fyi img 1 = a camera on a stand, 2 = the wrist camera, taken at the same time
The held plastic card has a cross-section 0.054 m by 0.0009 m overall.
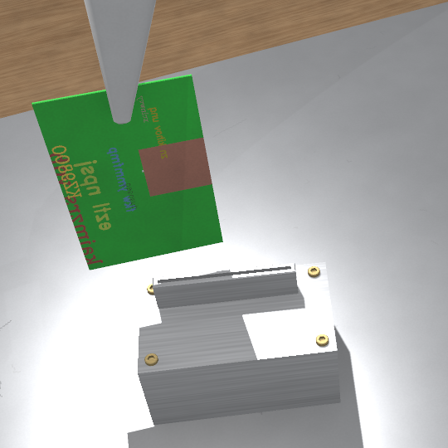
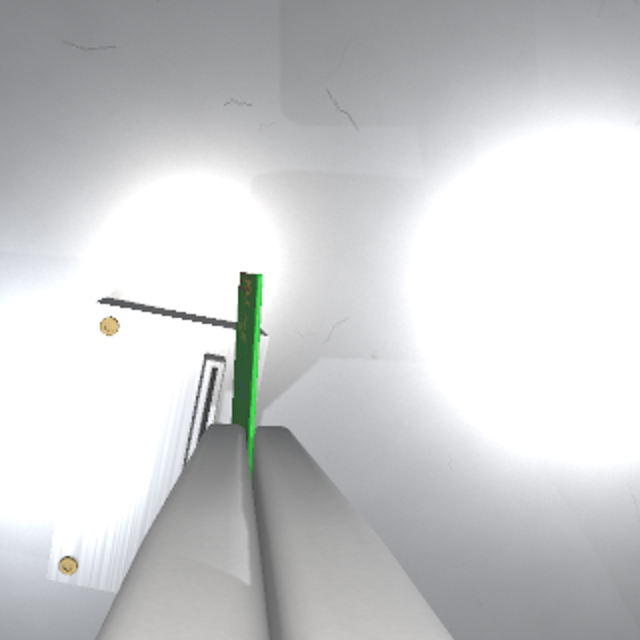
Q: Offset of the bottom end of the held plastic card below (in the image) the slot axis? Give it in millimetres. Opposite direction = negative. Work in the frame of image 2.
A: -24.3
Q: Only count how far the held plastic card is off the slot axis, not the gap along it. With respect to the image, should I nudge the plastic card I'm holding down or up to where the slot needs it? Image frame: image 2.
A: down
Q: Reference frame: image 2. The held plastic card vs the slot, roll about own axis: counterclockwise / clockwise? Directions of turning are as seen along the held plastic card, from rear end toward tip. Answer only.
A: Counterclockwise
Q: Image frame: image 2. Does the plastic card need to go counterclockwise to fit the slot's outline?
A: No
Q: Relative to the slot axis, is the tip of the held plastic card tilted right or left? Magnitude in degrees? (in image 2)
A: Right, 1°
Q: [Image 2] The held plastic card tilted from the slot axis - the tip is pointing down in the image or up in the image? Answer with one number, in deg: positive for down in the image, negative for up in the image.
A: 0
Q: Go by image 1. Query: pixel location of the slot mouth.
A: [224, 274]
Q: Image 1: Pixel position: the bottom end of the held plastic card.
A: [157, 255]
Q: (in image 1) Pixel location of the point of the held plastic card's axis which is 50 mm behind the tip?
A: [133, 165]
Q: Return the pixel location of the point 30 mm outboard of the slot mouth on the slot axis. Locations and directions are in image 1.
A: [215, 223]
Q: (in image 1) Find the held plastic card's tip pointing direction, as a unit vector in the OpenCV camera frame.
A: [0.01, 0.67, 0.74]
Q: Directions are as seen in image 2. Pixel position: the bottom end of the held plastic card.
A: [235, 382]
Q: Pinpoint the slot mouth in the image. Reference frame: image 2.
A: [194, 470]
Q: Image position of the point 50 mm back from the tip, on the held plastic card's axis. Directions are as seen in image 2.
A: [242, 413]
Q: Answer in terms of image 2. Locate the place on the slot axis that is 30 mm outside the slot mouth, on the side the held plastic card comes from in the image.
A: [195, 499]
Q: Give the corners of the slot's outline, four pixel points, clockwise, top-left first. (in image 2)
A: [210, 368], [217, 370], [179, 567], [173, 566]
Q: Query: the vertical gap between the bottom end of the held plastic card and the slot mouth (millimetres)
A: 10.0 mm
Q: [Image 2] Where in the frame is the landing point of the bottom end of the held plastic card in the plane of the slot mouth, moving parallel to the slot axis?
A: [233, 377]
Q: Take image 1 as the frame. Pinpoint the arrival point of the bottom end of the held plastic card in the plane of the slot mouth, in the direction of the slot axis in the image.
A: [161, 271]
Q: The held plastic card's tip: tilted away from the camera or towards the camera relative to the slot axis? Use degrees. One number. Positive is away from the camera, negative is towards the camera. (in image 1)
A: 1
